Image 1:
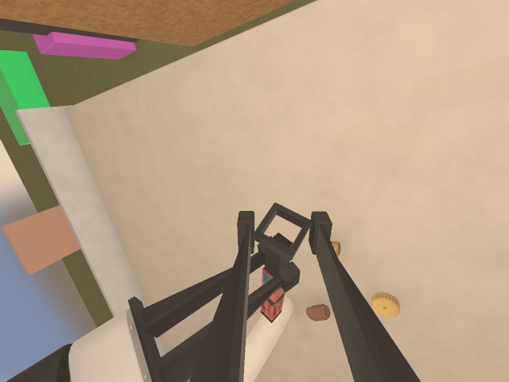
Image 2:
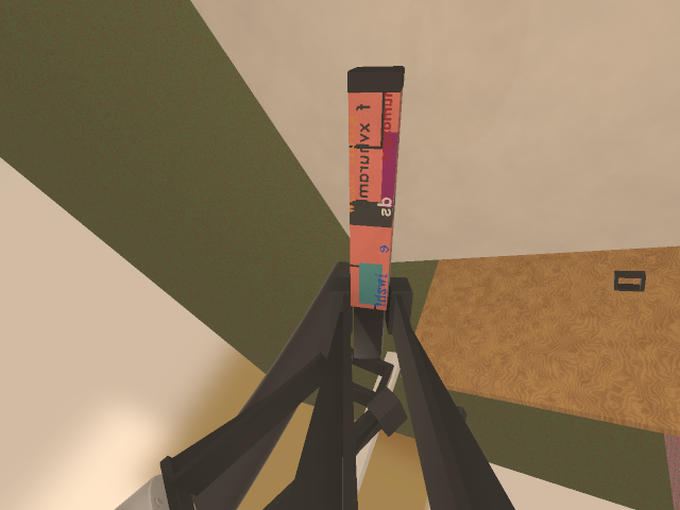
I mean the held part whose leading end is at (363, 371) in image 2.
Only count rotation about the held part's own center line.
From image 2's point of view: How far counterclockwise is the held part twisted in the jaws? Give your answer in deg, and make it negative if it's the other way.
31
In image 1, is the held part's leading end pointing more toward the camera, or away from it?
away
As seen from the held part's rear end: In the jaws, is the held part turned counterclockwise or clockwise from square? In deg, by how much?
clockwise, 31°
